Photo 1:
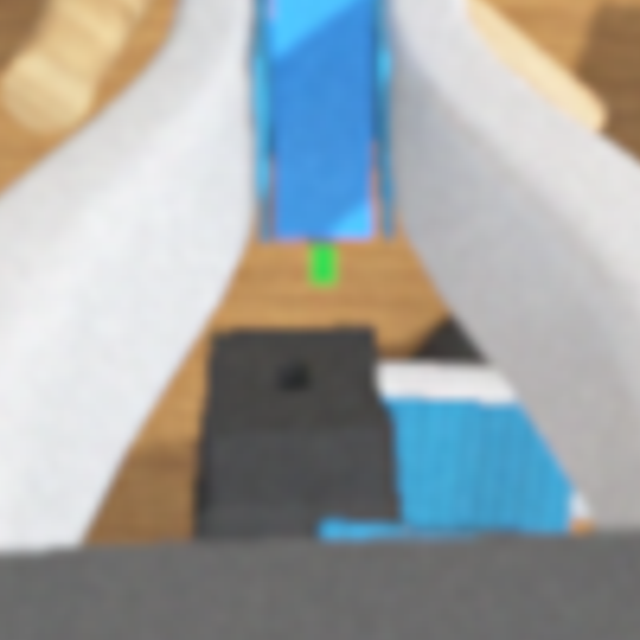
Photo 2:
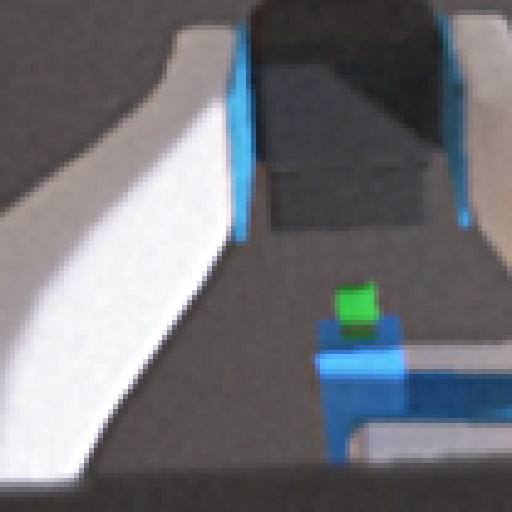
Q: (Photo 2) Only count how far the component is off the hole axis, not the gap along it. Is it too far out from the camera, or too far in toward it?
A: Too far in toward the camera, 3.2 mm.
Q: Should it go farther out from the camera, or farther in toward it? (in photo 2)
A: Farther out from the camera, 3.2 mm.
